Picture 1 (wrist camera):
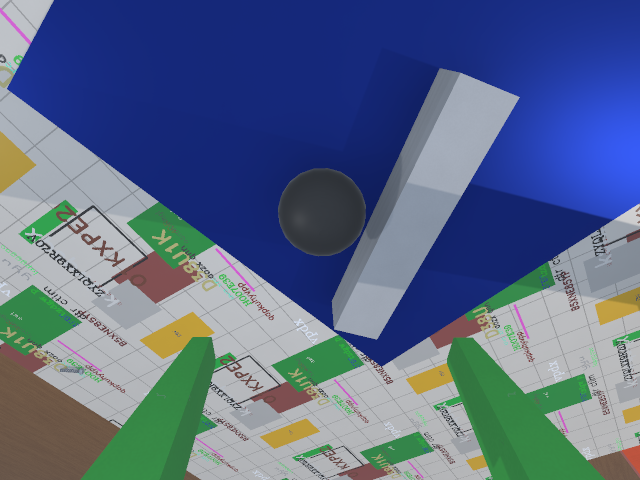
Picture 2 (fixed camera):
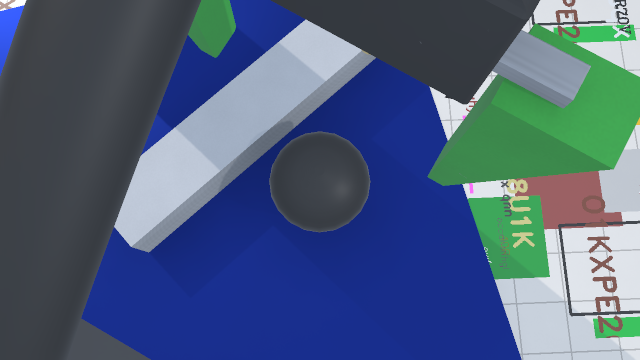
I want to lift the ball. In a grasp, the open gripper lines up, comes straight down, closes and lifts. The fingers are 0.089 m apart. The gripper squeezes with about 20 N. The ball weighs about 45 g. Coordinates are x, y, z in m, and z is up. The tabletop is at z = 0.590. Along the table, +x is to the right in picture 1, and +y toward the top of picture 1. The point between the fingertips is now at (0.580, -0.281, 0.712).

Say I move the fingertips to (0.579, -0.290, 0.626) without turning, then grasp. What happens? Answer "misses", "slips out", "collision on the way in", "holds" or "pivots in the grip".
slips out

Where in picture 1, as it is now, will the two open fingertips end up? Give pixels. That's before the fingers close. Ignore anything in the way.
(248, 247) and (396, 249)

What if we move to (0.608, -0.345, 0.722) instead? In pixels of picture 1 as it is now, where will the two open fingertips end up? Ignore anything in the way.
(295, 467) and (493, 464)

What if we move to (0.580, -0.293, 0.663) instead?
(240, 289) and (412, 290)

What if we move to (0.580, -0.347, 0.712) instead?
(235, 447) and (423, 445)
